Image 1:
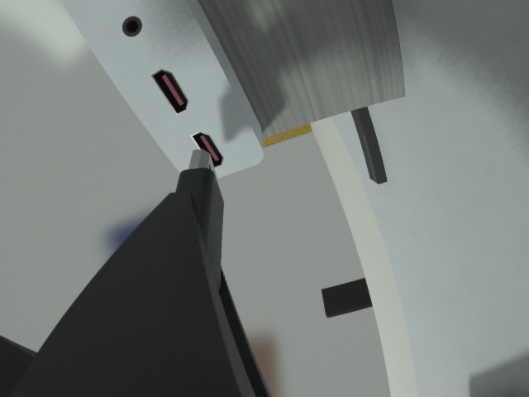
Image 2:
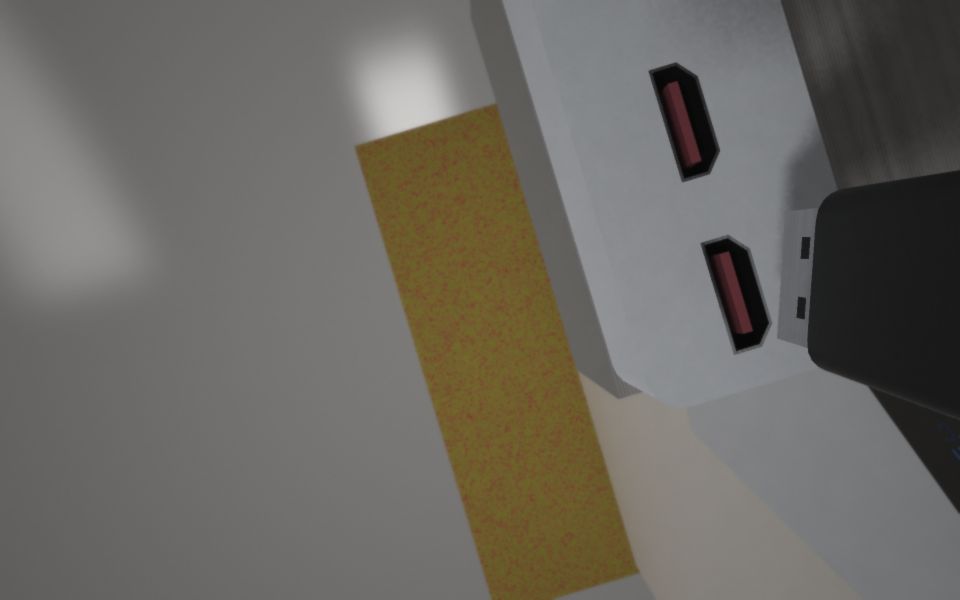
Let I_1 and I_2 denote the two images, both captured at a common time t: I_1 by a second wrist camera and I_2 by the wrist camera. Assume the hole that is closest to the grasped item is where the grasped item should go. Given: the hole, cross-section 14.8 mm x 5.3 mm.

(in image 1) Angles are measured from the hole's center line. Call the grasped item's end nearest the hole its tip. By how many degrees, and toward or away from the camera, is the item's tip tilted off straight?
6.0 degrees, toward the camera.

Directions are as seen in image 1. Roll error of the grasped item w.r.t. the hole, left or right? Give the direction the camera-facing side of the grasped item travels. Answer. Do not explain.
right

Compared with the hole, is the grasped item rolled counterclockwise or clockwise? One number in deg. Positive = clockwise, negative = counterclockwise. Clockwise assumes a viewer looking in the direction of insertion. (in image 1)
+16.8

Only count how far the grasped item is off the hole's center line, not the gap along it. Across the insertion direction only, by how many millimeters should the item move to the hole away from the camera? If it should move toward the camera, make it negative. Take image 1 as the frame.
+1.8 mm

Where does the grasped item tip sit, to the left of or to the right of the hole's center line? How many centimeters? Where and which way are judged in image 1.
right, 0.02 cm

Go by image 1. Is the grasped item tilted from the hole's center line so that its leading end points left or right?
left

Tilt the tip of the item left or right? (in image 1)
Right
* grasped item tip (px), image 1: [206, 166]
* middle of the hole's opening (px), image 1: [209, 149]
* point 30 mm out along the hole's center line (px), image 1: [195, 216]
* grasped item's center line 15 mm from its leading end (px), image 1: [200, 206]
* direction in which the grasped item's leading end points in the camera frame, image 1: [-0.04, -0.80, 0.60]
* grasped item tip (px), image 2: [800, 275]
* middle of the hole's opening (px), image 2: [739, 292]
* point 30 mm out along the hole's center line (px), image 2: [940, 283]
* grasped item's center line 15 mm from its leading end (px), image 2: [912, 286]
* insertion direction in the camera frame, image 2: [0.00, 0.00, 1.00]
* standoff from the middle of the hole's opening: 1.15 cm
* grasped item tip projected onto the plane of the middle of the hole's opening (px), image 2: [746, 280]
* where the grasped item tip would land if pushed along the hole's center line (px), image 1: [211, 145]

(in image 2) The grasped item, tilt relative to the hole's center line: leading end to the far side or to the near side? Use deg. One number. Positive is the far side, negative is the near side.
+0.8

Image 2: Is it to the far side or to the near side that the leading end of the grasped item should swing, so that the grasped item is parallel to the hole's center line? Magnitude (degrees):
near side, 0.8 degrees
